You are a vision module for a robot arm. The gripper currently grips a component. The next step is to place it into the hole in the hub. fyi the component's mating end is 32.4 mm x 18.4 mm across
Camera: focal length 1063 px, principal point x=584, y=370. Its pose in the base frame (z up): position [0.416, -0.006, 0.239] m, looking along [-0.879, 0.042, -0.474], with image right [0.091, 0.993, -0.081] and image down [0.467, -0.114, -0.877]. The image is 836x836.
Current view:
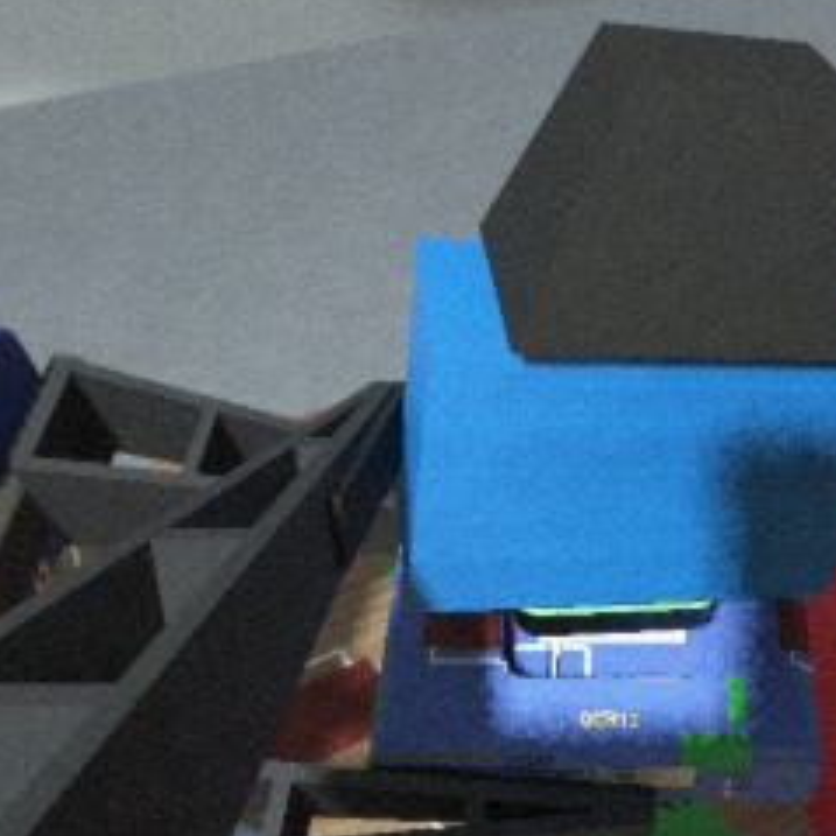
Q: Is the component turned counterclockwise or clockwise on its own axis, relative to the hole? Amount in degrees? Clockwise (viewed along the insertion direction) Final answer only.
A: Counterclockwise, 12 degrees
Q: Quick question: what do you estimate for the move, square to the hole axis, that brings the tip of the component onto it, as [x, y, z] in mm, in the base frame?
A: [0.3, 0.0, -0.1]
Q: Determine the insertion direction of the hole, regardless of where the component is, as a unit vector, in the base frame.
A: [-0.39, 0.00, -0.92]
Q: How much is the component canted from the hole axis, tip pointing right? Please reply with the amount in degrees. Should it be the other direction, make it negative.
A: -12
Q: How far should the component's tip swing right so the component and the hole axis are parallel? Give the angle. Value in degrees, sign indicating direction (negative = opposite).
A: +12
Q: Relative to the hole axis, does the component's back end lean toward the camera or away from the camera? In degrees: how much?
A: Away, 16 degrees
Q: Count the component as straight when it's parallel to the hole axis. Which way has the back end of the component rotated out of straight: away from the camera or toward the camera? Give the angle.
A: Away from the camera, 16°
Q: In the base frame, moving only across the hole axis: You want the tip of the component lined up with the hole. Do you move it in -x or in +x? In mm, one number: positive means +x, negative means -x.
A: +0.3
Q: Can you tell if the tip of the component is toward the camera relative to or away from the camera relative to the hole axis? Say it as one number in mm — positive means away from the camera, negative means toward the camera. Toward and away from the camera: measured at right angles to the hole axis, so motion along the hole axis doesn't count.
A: +0.4
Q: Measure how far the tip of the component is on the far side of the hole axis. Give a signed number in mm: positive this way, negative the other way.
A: +0.4
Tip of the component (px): x=601, y=586
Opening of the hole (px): x=603, y=612
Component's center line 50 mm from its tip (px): x=673, y=287
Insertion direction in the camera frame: [0.04, 0.63, 0.78]
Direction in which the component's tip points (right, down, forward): [-0.16, 0.81, 0.56]
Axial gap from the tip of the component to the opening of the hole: 7.7 mm
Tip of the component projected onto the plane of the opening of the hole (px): x=602, y=610
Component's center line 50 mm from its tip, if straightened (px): x=589, y=366
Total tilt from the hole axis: 20 degrees
